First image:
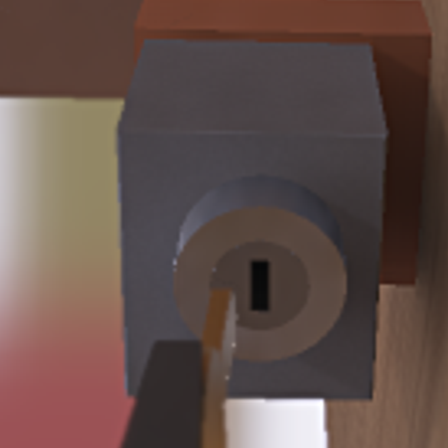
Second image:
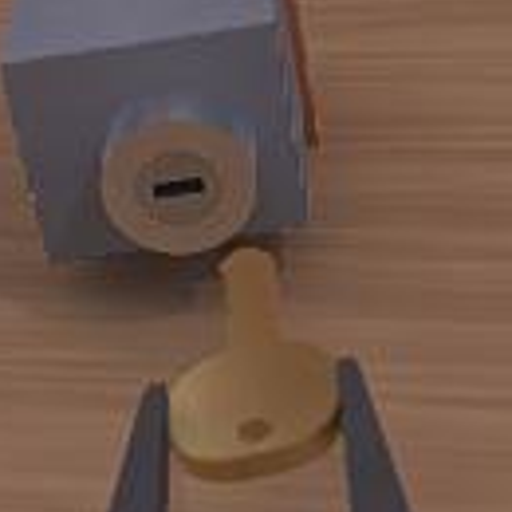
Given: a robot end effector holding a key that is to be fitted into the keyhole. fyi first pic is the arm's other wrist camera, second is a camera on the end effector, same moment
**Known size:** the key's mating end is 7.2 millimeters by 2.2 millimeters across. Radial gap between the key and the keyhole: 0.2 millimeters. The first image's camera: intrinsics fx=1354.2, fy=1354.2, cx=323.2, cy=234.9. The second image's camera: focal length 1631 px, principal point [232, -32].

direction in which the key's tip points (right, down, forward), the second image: [-0.03, -0.37, 0.93]
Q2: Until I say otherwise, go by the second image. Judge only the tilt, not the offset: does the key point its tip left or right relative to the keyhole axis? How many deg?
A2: 2° left
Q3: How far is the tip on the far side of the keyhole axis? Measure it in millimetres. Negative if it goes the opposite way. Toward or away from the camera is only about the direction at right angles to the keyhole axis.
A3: -5.4
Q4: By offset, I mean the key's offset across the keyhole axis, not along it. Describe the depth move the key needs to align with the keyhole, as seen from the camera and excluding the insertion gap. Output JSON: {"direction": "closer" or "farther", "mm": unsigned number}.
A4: {"direction": "farther", "mm": 5.4}
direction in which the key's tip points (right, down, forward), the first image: [0.01, -0.39, 0.92]
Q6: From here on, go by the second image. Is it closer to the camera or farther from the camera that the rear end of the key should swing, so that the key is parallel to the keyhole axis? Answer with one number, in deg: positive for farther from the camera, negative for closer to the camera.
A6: 2
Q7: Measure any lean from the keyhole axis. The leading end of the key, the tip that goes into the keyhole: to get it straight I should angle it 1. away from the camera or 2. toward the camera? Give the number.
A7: 2
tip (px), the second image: [245, 255]
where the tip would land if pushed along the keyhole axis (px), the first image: [233, 214]
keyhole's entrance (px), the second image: [178, 187]
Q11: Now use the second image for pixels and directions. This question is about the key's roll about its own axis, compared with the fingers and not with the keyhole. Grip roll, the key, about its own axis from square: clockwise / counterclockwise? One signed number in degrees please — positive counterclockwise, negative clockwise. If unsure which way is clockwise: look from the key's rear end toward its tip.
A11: 4
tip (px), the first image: [225, 306]
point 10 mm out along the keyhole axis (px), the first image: [258, 322]
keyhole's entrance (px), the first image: [259, 286]
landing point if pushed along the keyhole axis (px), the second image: [243, 157]
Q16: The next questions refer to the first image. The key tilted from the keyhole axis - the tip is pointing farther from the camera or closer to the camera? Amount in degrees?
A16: 2° farther
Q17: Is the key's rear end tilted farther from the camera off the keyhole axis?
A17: no
